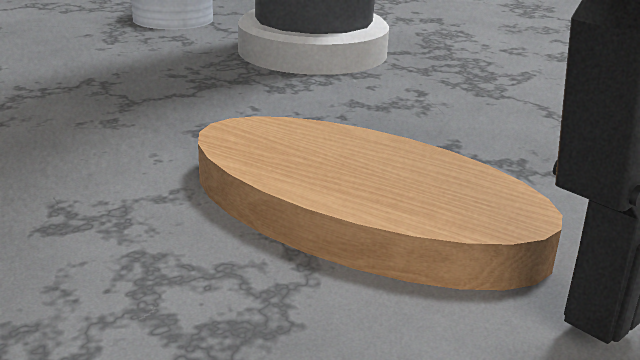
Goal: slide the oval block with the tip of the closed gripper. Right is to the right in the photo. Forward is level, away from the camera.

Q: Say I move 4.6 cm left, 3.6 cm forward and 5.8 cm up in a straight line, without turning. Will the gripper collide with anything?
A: No
